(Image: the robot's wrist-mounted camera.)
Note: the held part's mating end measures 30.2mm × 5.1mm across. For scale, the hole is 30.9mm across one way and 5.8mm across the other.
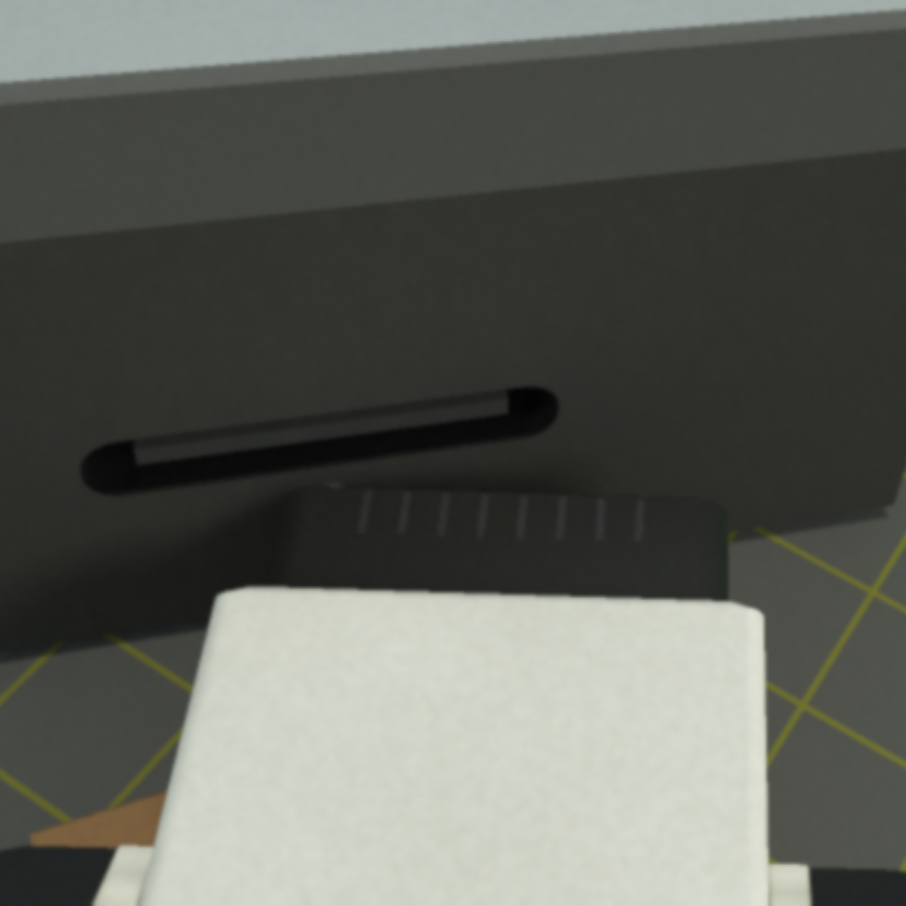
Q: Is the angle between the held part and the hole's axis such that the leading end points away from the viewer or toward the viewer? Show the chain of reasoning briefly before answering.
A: If it were straight, the held part would be seen about 56° from end-on
It's seen about 54° from end-on
Its rear end leans 56 - 54 = 2° toward the viewer, so its leading end points away from the viewer
So: away

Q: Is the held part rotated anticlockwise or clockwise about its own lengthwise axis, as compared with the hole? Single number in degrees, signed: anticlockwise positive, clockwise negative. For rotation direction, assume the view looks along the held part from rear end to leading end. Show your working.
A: Across its leading end, its midline runs from (286, 505) to (726, 519)
Matched to the hole, that would run from (285, 495) to (725, 528)
So it's rolled about 4° anticlockwise
So: 4

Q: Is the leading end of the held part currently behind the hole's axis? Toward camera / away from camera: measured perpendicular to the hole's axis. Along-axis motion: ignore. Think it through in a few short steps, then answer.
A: Leading end at (507, 512), hole at (328, 440)
Gap along the axis ≈ 4.2 mm
Pushed straight in, it lands at (495, 463)
Its miss has a component of 56.0 px away from the viewer
Scale that way ≈ 8.89 px/mm
Offset = 56.0 / 8.89 = 6.3 mm
So: yes

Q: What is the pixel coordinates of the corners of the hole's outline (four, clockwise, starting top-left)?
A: (76, 446), (559, 381), (554, 435), (89, 501)

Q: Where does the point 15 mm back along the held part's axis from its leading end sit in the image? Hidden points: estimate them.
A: (484, 709)

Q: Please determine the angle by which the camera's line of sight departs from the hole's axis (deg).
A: 52°

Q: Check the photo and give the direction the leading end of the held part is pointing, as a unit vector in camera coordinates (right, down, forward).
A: [0.01, -0.71, 0.71]

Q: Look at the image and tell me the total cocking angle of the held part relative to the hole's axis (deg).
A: 16°
